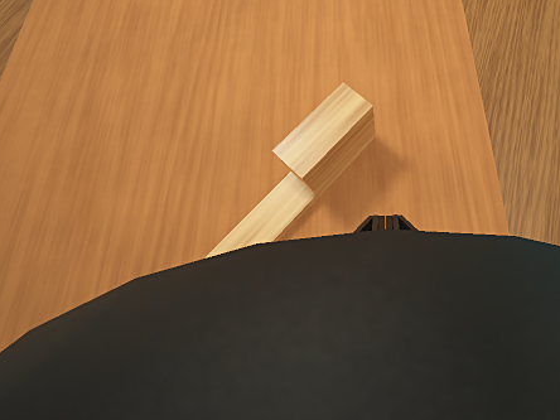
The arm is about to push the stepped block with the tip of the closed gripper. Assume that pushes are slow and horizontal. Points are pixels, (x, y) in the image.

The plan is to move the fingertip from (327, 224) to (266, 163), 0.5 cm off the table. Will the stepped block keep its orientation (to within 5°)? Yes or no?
No
